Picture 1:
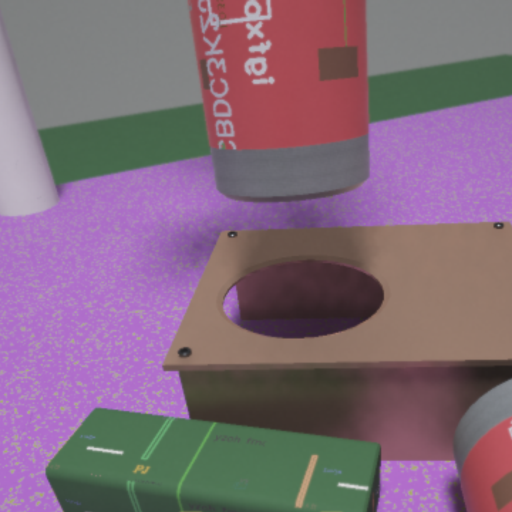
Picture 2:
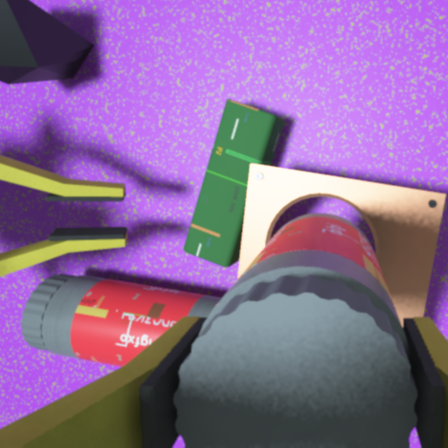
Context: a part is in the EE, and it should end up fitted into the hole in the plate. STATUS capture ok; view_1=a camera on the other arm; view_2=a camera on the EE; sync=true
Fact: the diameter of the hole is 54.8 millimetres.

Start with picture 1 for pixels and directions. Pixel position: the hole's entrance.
(303, 292)

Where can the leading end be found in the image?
(293, 186)

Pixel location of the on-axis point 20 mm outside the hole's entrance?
(299, 235)

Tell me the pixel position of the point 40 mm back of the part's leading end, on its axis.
(280, 36)

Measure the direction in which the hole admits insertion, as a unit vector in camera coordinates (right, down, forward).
[0.05, 0.79, 0.61]

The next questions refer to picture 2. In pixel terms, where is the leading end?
(320, 267)

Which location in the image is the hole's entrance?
(321, 250)

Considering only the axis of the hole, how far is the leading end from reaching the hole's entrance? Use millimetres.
34 mm

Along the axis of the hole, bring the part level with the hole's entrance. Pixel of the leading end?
(332, 250)

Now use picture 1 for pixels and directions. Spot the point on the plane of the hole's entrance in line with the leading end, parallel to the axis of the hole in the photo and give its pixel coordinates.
(300, 284)

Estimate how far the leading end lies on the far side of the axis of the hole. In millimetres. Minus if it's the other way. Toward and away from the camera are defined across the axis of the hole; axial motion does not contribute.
6

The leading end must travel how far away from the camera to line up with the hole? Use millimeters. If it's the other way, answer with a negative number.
-6

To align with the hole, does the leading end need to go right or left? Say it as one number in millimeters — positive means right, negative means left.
1

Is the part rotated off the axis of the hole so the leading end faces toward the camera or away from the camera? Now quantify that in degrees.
Toward, 8 degrees

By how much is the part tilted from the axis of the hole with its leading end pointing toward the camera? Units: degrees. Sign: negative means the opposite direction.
8
